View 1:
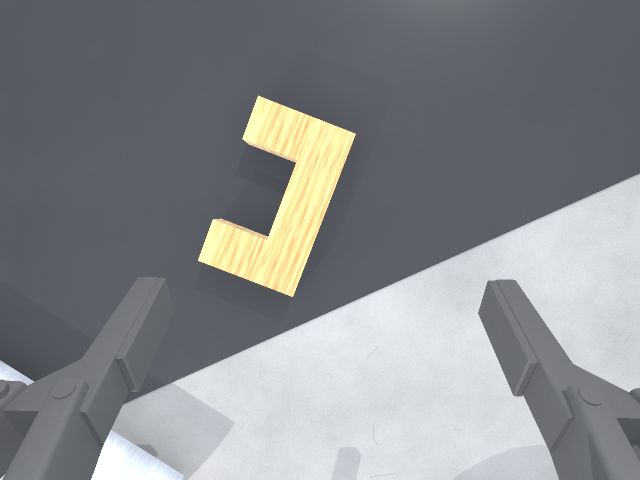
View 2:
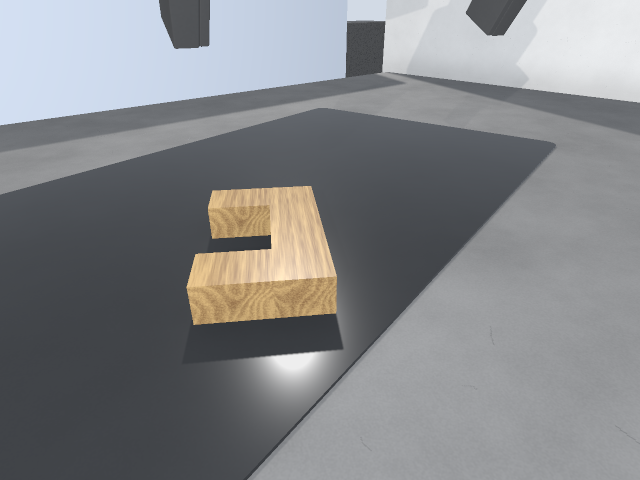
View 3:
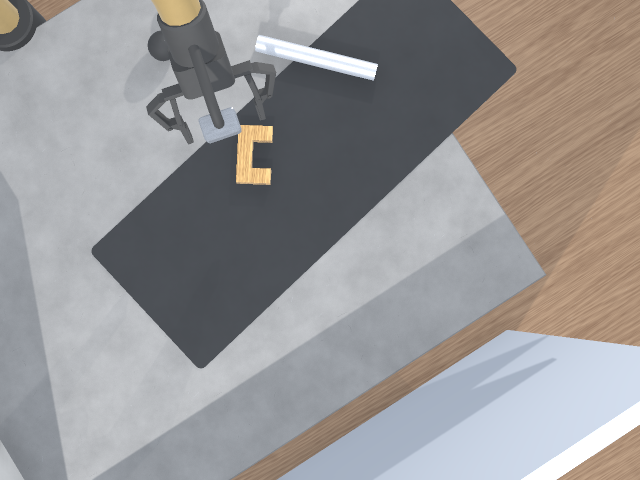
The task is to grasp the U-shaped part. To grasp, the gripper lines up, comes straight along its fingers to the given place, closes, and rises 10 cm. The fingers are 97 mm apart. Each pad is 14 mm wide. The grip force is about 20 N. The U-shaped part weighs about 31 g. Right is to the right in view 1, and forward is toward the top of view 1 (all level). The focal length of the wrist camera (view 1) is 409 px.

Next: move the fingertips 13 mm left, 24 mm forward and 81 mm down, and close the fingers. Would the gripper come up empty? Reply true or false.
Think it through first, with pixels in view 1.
Open fingertips: (204, 214) and (396, 215)
Their height above the table: 12 mm
Way in: clear.
The fingers overlap it by 9 mm from their tips.
Width at the pads: 53 mm
Once gripped, the pads press on it about 10° from head-on.
Weight: about 31 g
Center of mass: (285, 201)
The pads can hold that.
Answer: false
